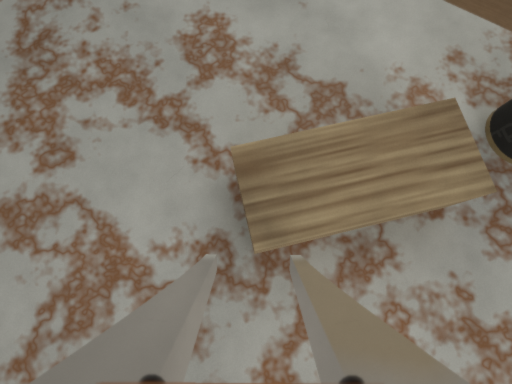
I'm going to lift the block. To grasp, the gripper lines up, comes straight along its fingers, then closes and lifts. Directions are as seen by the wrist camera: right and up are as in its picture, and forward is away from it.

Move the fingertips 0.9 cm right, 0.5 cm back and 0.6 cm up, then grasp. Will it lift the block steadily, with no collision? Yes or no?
No

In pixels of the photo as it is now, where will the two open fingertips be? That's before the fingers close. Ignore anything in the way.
(232, 252) and (308, 253)

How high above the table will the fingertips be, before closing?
5.6 cm

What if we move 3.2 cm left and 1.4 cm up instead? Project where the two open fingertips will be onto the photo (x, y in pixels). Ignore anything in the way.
(158, 236) and (231, 237)

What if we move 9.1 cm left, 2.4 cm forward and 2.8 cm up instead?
(77, 208) and (141, 208)

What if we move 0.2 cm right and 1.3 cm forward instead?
(223, 257) and (291, 257)
